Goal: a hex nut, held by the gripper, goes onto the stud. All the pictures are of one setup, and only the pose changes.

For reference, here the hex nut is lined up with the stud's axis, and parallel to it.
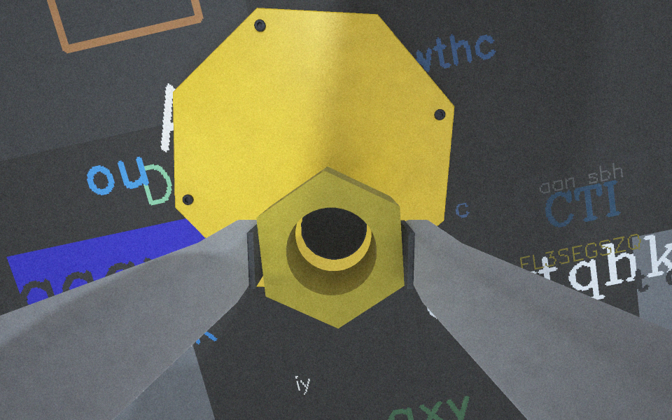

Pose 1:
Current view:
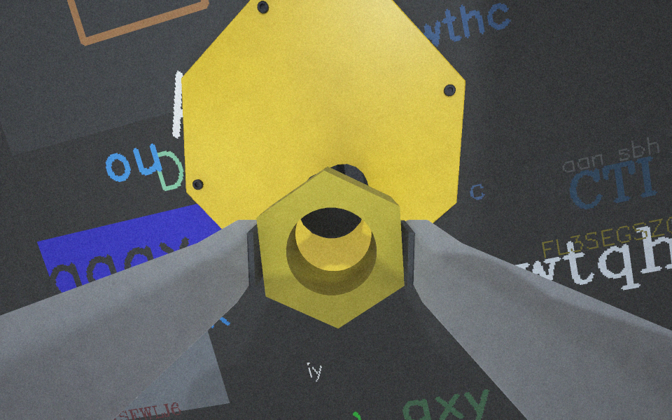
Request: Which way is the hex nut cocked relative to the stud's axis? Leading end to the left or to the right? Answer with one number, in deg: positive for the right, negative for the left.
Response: -5.5
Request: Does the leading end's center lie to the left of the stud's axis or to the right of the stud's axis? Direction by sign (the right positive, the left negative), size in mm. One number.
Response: +1.8
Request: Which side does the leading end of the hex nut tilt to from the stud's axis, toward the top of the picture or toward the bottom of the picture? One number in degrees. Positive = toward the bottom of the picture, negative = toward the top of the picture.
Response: +0.2
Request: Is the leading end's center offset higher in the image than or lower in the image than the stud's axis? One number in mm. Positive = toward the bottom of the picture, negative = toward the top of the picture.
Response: +8.3

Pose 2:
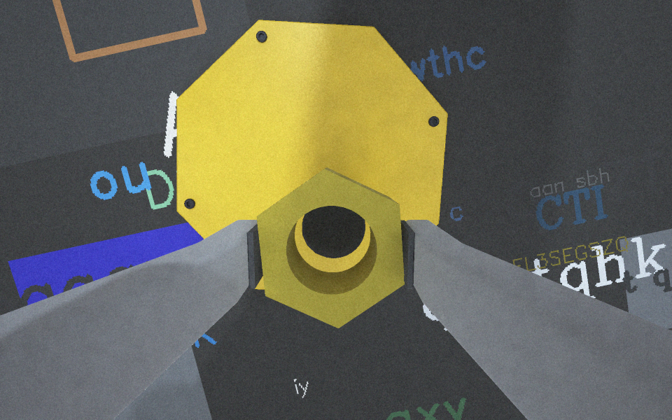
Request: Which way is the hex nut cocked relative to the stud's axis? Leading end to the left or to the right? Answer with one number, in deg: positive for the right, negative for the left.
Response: 0.0
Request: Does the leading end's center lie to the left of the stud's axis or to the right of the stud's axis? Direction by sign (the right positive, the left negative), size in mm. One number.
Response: -0.2
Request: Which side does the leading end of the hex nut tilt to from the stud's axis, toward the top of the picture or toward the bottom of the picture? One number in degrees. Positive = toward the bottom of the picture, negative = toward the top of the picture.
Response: 0.0
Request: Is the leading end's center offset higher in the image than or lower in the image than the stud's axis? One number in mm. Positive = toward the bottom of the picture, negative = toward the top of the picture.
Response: 0.0

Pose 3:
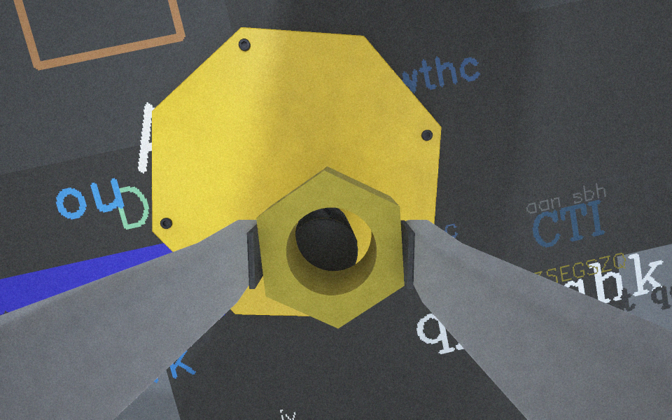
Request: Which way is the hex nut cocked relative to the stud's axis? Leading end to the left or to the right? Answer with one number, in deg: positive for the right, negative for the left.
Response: +3.1
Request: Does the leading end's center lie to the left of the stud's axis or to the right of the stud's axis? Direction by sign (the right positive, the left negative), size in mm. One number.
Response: +3.2
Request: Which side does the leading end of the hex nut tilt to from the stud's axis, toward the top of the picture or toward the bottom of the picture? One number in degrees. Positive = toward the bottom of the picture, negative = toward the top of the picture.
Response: -3.1
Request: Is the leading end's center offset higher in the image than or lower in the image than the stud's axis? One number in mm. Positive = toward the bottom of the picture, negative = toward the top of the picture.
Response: -6.5

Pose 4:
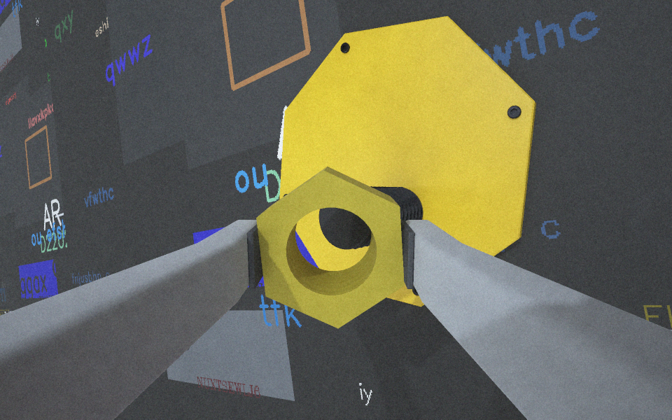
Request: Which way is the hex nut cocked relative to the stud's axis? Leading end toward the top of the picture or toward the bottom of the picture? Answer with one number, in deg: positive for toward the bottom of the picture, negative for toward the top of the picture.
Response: -12.0
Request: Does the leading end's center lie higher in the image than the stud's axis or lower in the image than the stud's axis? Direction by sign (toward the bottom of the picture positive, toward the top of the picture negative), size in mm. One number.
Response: +5.2
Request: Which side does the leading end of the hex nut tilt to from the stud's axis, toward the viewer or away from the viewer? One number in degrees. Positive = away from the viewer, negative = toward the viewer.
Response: +32.2
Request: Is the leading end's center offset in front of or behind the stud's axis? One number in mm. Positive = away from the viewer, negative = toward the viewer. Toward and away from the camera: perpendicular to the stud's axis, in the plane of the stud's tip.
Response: -4.4
